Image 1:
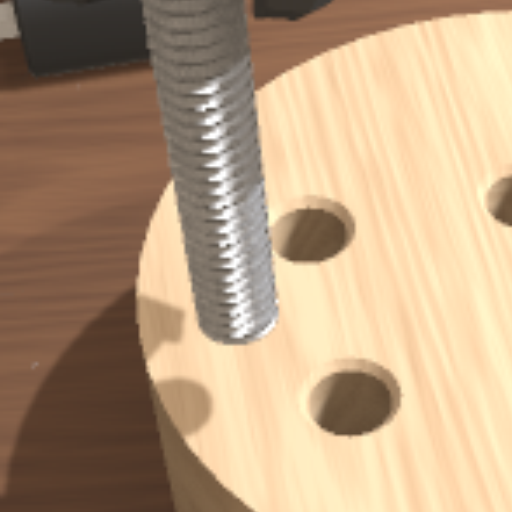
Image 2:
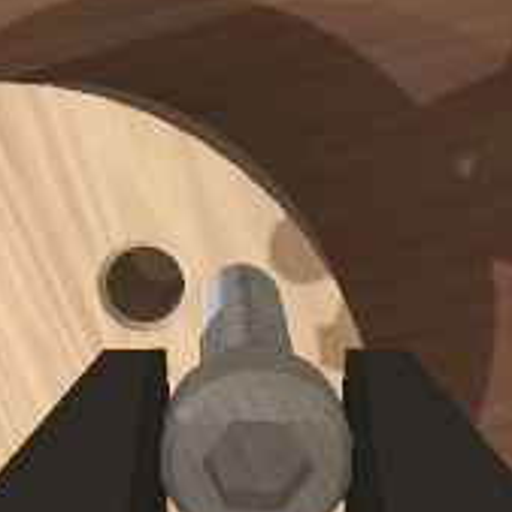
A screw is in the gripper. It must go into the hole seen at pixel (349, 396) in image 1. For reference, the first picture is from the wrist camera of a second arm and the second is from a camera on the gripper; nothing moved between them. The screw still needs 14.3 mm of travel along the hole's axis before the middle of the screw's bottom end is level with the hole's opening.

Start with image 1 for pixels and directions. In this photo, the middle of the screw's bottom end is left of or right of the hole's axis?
Left
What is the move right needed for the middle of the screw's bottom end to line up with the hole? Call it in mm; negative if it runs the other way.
15.6
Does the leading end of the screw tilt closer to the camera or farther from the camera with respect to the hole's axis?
Closer
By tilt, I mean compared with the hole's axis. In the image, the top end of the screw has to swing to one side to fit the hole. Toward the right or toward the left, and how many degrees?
Toward the right, 1.5°
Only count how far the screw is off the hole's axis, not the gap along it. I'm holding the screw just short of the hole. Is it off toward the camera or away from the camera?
It's off away from the camera.
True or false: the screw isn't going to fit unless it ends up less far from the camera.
True
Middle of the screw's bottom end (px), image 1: [238, 318]
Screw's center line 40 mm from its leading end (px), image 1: [200, 51]
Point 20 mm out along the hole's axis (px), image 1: [348, 296]
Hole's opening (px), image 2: [144, 286]
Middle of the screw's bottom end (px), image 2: [241, 301]
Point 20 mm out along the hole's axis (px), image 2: [130, 313]
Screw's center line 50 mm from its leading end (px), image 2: [253, 422]
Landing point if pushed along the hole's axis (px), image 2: [242, 282]
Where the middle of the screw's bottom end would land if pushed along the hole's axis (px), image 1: [246, 387]
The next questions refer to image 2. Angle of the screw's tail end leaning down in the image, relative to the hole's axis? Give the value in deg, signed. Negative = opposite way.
2.7
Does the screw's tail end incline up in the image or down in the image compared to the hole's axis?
Down
